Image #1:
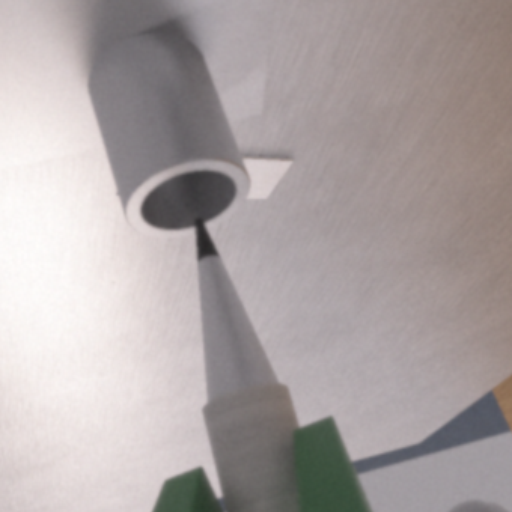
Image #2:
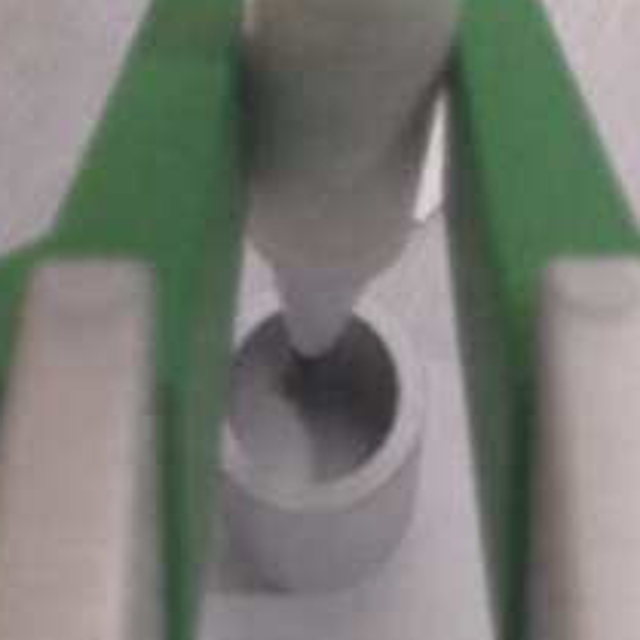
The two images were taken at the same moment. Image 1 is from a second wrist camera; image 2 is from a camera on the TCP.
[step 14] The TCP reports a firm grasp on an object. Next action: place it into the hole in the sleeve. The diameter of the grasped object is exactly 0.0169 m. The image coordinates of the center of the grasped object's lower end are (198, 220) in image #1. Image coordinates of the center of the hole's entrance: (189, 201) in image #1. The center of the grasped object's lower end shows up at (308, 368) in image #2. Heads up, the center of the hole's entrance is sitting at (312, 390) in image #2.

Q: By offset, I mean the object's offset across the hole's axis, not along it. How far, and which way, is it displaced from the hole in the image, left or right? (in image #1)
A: 0.6 mm right

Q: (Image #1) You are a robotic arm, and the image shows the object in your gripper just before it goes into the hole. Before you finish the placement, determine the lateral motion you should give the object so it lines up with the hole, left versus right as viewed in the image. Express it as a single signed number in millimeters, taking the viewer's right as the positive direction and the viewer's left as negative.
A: -0.6 mm

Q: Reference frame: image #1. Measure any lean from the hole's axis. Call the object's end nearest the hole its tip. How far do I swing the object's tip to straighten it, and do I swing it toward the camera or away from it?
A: 2.3°, away from the camera

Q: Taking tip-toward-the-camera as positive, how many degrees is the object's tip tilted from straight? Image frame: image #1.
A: 2.3 degrees

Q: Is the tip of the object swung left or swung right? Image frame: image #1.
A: It's swung right.

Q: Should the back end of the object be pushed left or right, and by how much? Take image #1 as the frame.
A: Right, 3.6°

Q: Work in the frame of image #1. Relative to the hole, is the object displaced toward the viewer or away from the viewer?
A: Away from the viewer

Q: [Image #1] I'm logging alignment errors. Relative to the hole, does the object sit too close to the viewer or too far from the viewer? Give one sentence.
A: It sits too far from the viewer.

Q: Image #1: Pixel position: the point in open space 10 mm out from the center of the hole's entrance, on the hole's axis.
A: (202, 241)

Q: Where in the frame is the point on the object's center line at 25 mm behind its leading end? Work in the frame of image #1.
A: (227, 329)

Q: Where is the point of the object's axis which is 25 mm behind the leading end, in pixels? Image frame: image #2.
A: (320, 272)

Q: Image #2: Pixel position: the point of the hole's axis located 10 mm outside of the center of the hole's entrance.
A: (311, 358)

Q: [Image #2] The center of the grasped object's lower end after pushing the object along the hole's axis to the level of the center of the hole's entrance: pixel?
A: (308, 382)

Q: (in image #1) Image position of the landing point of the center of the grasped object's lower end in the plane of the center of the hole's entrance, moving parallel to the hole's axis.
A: (192, 202)

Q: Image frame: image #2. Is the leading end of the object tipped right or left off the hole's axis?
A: Left

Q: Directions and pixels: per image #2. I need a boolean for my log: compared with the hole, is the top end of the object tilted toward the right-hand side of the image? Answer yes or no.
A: yes
